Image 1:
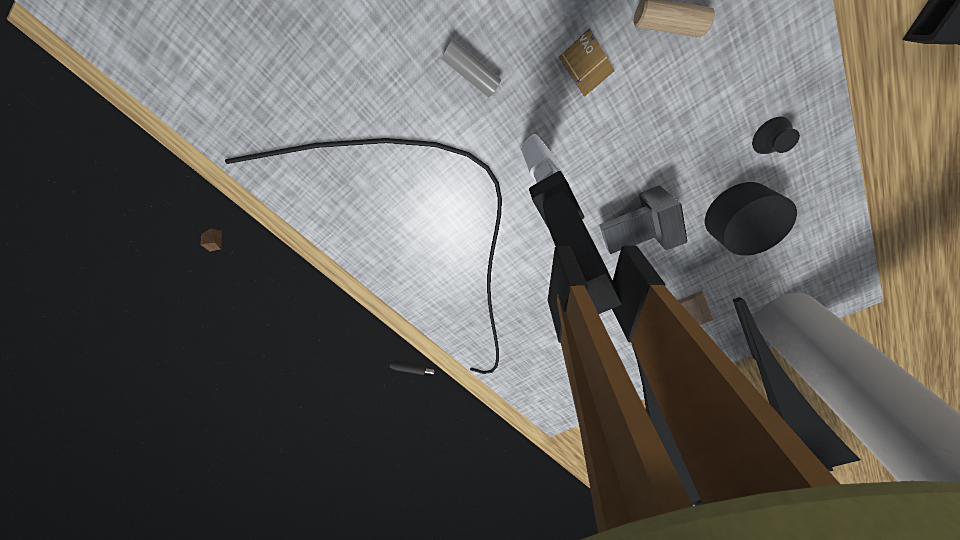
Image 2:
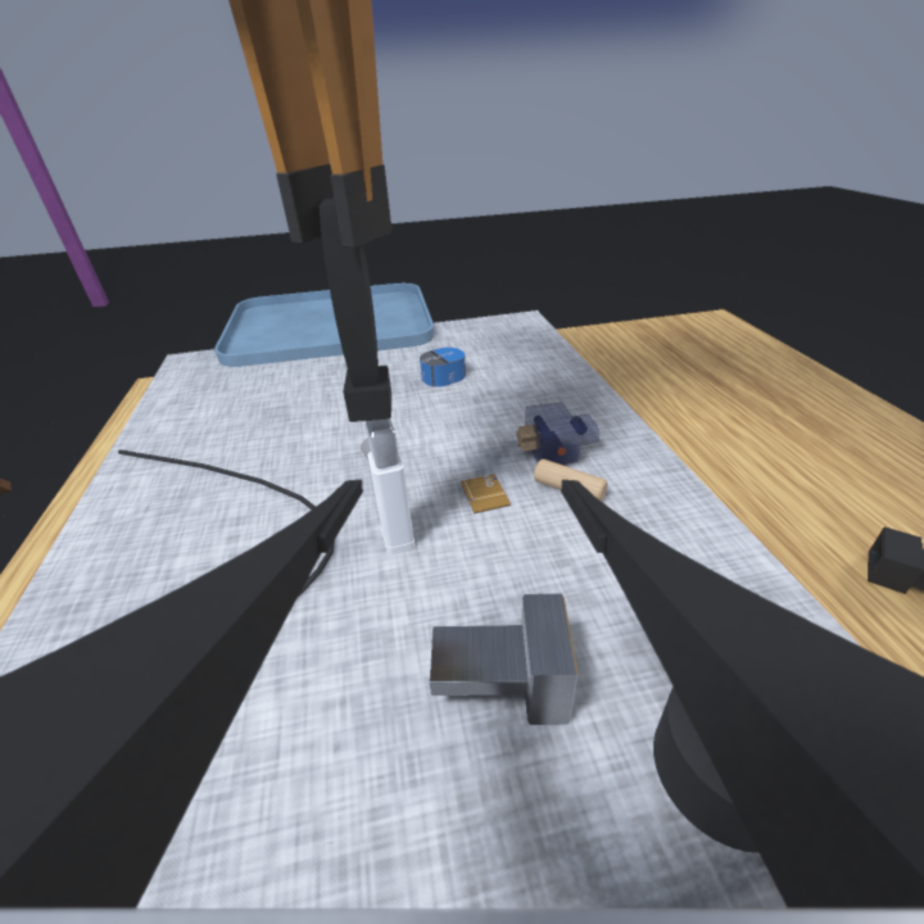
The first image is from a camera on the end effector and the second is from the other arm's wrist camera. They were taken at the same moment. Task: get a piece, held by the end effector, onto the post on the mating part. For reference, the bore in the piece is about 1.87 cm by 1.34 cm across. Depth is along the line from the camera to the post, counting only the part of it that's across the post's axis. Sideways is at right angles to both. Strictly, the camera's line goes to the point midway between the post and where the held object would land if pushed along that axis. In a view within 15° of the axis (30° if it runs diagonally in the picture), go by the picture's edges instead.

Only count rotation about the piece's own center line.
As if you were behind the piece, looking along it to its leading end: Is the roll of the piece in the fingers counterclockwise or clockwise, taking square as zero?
Counterclockwise
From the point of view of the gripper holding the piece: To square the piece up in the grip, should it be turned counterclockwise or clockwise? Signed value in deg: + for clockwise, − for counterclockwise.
+31.7
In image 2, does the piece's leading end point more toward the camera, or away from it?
Away
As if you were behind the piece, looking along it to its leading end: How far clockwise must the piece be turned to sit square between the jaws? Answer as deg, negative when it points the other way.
+31.7
